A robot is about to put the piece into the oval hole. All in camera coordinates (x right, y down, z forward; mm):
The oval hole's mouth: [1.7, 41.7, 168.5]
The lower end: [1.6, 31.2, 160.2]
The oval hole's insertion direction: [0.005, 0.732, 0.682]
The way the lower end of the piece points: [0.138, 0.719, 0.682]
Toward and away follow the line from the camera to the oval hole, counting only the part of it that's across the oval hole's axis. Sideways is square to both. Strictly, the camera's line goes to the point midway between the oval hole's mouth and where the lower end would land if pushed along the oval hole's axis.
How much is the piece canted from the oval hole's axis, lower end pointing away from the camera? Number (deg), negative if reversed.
1

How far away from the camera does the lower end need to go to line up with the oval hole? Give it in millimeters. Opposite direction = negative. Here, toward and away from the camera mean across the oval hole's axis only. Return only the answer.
-1.1

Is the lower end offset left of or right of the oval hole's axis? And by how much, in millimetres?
0.0 mm

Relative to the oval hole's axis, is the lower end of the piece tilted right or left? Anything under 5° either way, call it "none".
right
